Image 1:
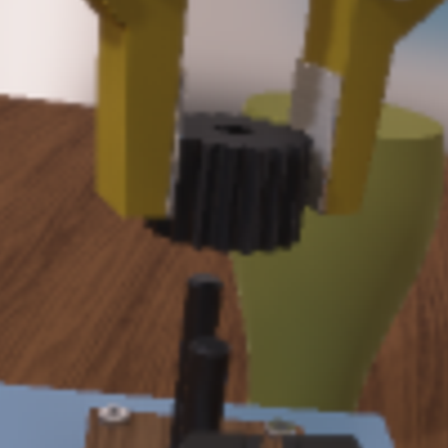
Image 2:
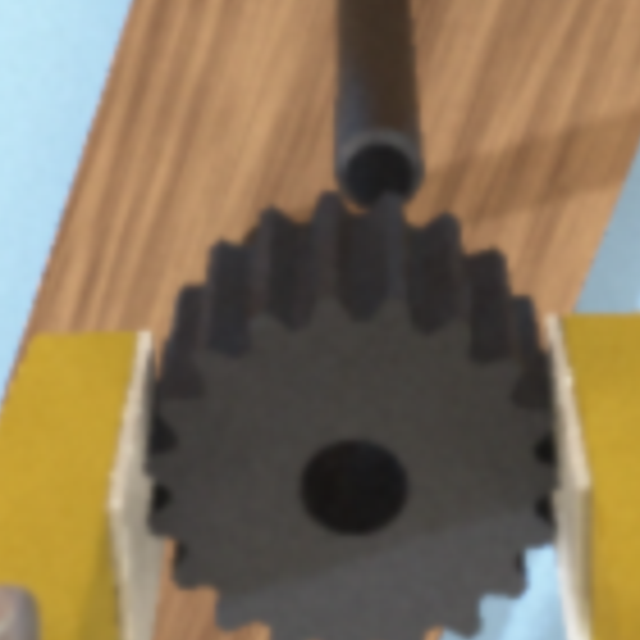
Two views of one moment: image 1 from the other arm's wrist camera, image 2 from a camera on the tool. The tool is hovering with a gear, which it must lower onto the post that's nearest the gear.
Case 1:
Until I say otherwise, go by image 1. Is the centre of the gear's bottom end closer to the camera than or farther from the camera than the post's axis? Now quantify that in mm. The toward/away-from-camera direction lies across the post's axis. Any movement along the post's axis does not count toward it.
Closer, 8.9 mm
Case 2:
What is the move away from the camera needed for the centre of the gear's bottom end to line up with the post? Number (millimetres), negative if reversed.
8.9
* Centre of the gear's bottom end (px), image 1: (222,228)
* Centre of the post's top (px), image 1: (205,278)
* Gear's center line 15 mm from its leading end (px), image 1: (232,138)
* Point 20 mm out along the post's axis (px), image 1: (218,165)
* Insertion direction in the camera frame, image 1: [-0.11, 0.94, 0.33]
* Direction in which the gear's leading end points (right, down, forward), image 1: [-0.11, 0.94, 0.33]
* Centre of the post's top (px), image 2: (379,174)
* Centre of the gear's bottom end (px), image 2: (353,366)
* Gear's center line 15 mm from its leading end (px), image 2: (354,476)
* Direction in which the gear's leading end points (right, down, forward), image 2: [-0.01, -0.32, 0.95]
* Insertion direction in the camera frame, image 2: [-0.01, -0.32, 0.95]
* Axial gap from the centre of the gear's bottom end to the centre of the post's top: 11.9 mm
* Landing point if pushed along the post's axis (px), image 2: (353,291)
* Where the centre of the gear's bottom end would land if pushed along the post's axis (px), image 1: (213,297)
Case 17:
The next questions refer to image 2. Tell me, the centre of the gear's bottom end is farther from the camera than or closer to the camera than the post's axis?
Farther
